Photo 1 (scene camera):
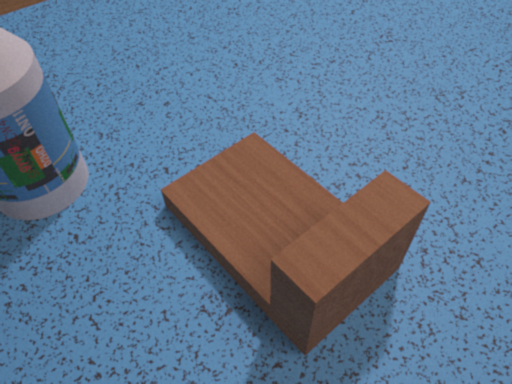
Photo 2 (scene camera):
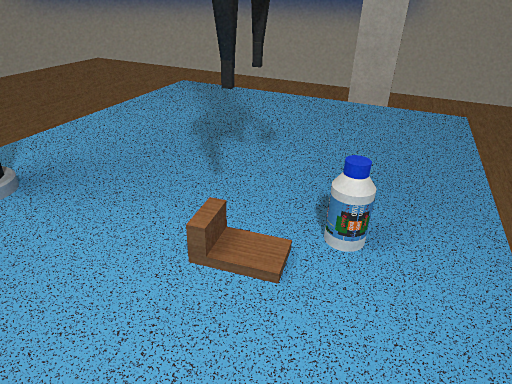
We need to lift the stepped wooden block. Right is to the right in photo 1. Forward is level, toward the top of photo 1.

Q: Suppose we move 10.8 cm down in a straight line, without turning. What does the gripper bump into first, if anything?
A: Nothing
